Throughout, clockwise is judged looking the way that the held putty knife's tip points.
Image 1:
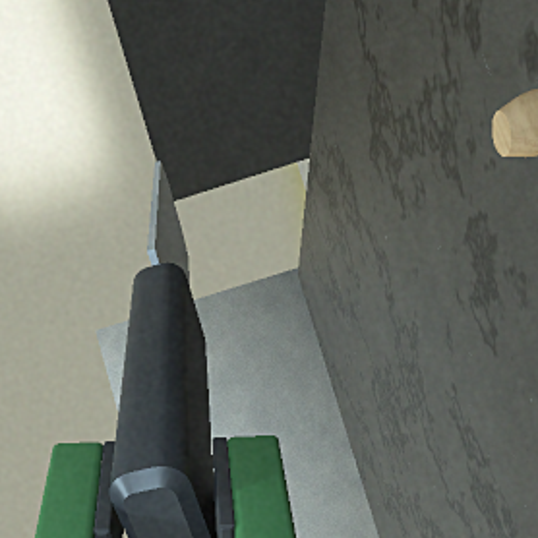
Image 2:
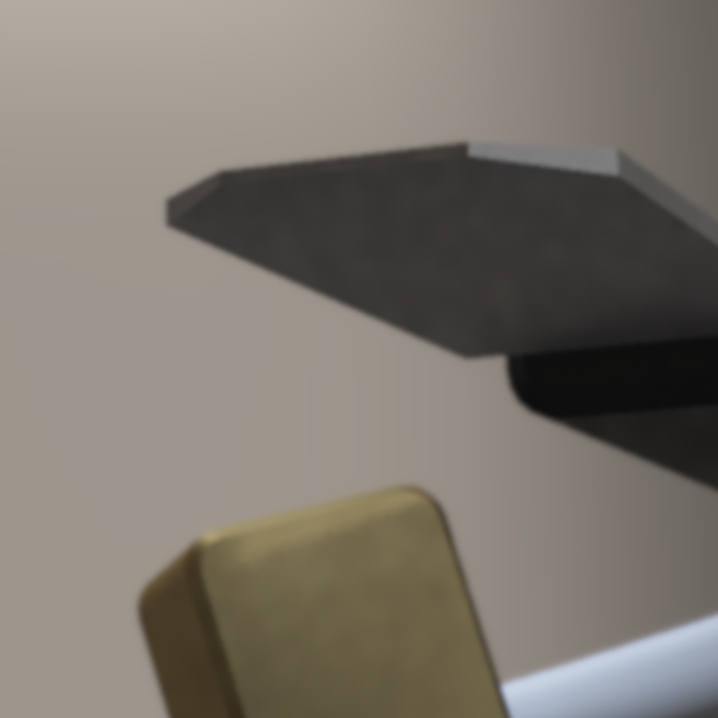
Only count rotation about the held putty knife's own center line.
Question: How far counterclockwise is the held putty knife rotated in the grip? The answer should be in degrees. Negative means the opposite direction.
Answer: 14
